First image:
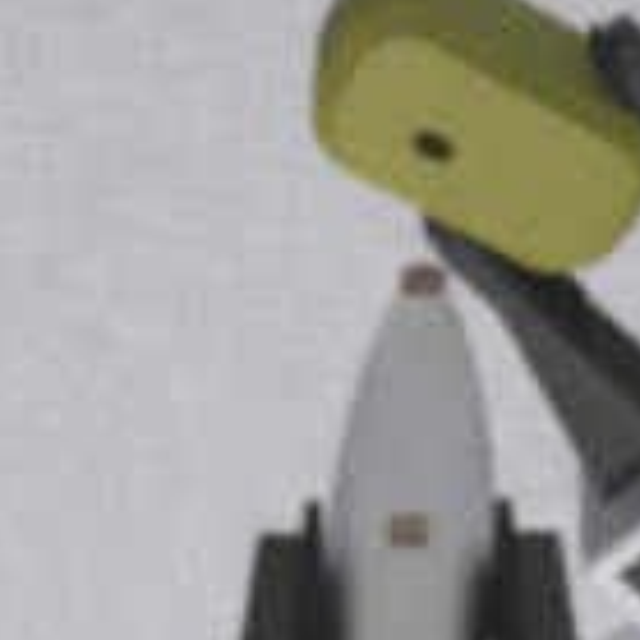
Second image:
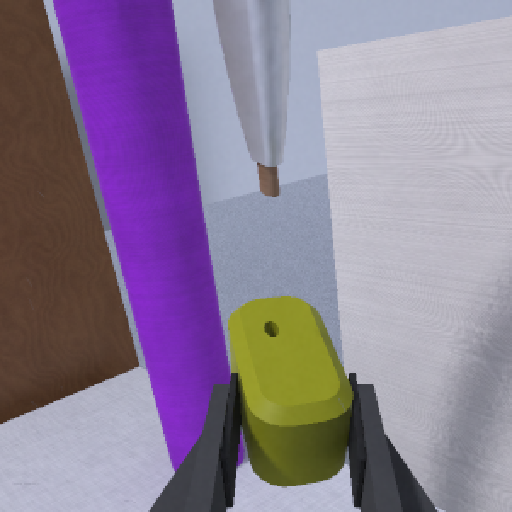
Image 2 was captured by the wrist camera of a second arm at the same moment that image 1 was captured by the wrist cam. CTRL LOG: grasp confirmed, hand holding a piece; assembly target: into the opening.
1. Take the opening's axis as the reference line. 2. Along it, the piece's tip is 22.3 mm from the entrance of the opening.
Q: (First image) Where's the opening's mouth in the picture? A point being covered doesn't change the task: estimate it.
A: (432, 146)

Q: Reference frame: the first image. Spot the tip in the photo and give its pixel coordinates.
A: (424, 273)

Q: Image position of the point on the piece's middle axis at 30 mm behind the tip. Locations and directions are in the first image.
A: (409, 559)

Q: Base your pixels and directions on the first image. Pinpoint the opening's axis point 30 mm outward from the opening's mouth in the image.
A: (437, 339)

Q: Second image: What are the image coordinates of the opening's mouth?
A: (271, 329)

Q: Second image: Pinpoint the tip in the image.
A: (270, 192)

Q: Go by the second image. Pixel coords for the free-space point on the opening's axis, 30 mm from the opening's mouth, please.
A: (269, 137)

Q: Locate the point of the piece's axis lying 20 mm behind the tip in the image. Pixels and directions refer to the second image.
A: (252, 22)

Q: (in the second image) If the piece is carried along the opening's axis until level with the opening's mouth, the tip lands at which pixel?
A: (271, 324)

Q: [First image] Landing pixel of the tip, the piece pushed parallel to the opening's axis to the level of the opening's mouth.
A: (421, 138)

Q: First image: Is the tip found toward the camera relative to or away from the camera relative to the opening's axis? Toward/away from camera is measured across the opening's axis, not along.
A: Toward

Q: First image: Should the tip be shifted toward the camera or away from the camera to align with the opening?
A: Away

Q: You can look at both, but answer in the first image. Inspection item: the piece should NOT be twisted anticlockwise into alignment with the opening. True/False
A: True

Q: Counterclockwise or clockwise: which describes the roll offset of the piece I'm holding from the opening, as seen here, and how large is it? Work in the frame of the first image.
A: Counterclockwise, 30°.

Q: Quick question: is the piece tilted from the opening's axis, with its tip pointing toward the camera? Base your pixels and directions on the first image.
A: Yes

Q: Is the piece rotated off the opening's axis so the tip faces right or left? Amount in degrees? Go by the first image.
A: Right, 2°

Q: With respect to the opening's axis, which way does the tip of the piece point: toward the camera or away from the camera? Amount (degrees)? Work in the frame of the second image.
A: Away, 1°
